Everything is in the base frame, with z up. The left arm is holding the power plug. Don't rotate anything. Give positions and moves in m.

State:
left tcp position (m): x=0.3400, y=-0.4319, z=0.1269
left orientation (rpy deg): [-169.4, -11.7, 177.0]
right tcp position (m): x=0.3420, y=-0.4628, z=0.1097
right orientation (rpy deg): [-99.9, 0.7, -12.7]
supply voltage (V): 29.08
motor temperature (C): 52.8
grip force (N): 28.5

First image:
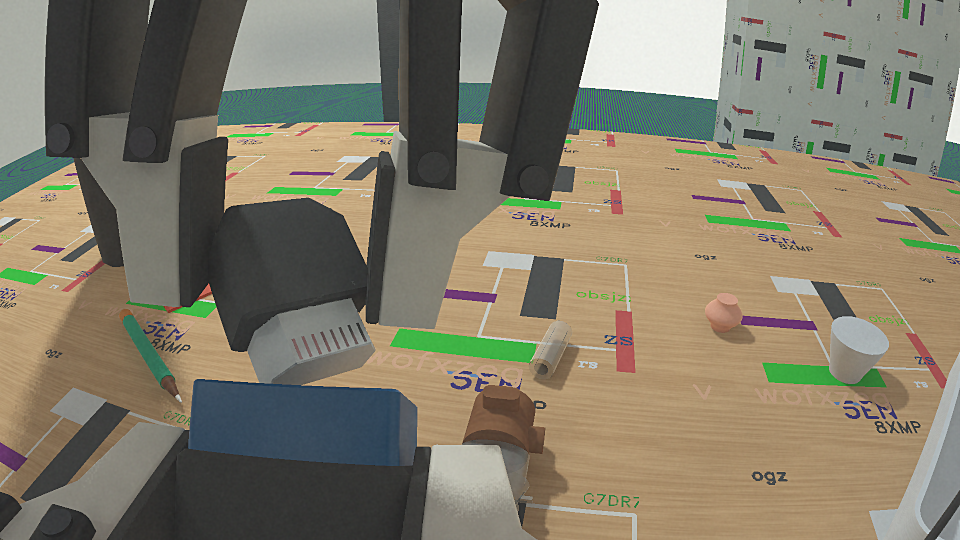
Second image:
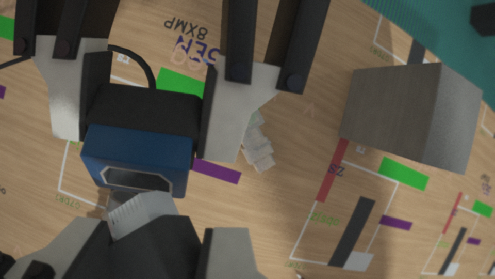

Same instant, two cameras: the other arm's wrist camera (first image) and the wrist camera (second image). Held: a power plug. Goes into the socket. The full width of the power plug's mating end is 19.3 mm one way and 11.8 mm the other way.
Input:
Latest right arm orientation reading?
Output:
[-99.9, 0.7, -12.7]

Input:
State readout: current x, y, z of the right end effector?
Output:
x=0.3420, y=-0.4628, z=0.1097
